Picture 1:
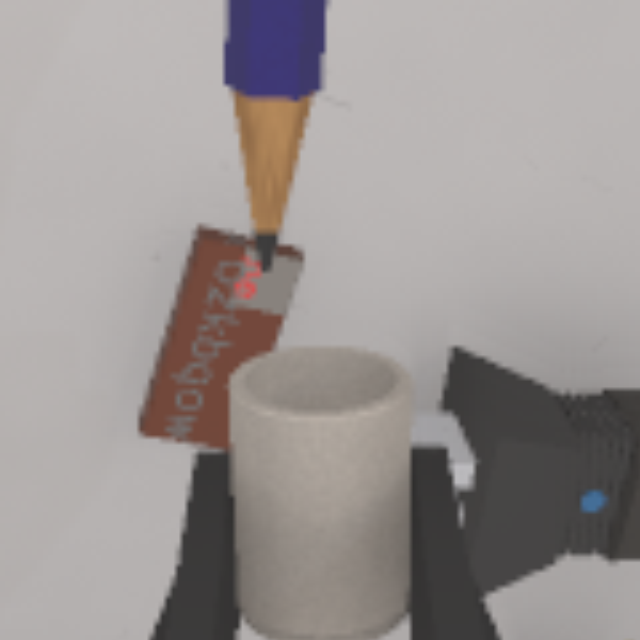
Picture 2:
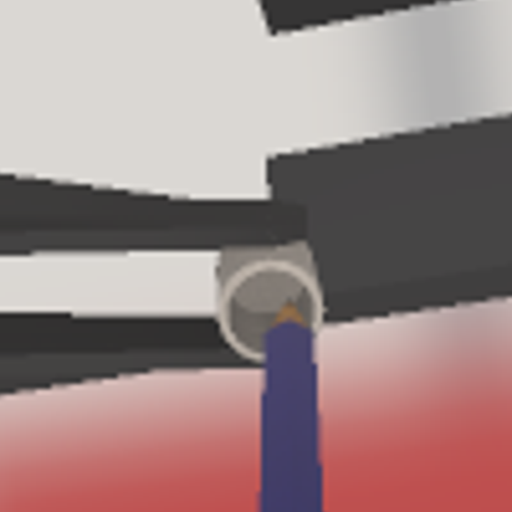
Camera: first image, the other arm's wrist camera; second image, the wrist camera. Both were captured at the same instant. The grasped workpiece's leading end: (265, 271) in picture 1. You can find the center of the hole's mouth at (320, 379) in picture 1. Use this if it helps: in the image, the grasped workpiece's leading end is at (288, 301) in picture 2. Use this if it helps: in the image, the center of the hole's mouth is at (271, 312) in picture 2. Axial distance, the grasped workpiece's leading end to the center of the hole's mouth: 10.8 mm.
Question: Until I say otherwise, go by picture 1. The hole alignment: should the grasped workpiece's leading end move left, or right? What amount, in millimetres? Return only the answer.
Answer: Right, 5.3 mm
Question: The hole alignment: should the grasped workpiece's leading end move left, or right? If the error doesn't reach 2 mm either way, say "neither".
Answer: Right
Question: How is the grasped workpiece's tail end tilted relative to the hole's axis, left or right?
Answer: Right
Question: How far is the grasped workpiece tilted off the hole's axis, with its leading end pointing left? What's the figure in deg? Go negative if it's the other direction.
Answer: 4.1
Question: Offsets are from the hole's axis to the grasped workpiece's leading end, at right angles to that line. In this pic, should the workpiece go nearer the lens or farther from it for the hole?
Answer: Nearer
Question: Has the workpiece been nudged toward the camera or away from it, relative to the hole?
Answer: Away from it
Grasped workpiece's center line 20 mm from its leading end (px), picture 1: (273, 73)
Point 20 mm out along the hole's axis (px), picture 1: (317, 188)
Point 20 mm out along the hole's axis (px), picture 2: (276, 350)
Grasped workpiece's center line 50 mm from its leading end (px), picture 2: (290, 435)
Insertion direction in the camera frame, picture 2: [-0.04, -0.47, 0.88]
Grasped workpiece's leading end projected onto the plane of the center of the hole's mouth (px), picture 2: (285, 282)
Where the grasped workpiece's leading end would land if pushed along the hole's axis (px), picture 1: (268, 369)
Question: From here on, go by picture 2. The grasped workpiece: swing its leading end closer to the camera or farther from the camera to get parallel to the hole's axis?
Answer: Farther
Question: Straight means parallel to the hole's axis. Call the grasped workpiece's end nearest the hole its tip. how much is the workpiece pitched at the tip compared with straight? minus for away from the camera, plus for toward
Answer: +3.7°
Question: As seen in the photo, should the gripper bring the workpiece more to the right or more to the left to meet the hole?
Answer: It should bring it more to the left.
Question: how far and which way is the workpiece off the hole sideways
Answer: 3.4 mm right
